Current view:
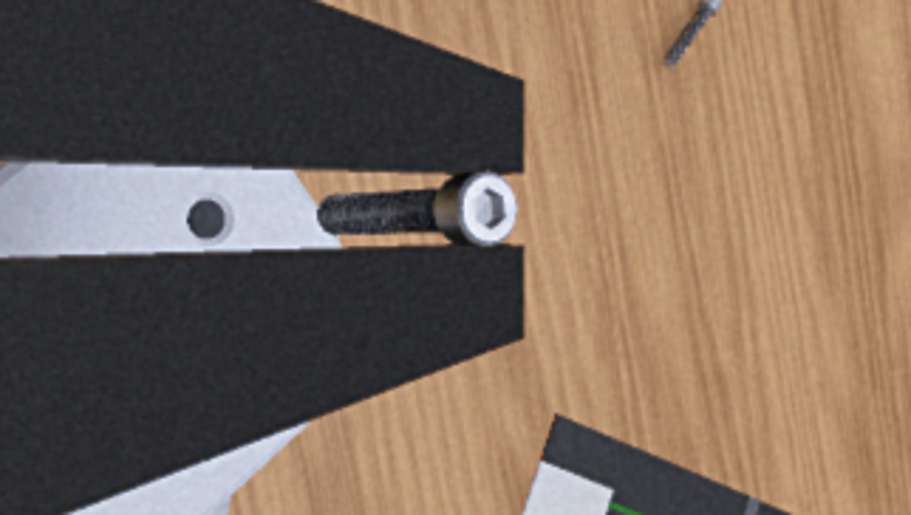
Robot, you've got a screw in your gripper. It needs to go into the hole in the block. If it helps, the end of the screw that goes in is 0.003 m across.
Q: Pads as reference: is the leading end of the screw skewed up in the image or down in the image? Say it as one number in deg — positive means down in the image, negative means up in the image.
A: 1
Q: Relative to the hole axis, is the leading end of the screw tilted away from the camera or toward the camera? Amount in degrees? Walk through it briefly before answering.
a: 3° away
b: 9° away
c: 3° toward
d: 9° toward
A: If it were straight, the screw would be seen about 28° from end-on
It's seen about 31° from end-on
Its tail end leans 31 - 28 = 3° away from the camera, so its leading end points toward the camera
Answer: c
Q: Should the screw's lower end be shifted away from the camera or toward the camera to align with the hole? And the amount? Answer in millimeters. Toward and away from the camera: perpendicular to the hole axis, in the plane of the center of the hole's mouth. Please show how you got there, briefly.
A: Leading end at [333, 214], hole at [209, 219]
Gap along the axis ≈ 30.7 mm
Pushed straight in, it lands at [164, 213]
Its miss has a component of 44.6 px toward the camera
Scale that way ≈ 11.03 px/mm
Offset = 44.6 / 11.03 = 4.0 mm
Answer: 4.0 mm away
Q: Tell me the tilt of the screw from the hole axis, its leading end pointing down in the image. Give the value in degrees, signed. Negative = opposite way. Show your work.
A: Leading end at [333, 214]
10 mm back along its center line: [412, 211]
If it were straight, that would be at [405, 215]
The difference has a component of 3.5 px up in the image
At about 15.16 px/mm, that's 3.5 / 15.16 = 0.2 mm
Its tail end leans asin(0.2 / 10) = 1° that way, so its leading end points down in the image
Answer: 1
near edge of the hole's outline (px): [189, 219]
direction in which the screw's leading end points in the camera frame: [-0.63, 0.02, 0.78]
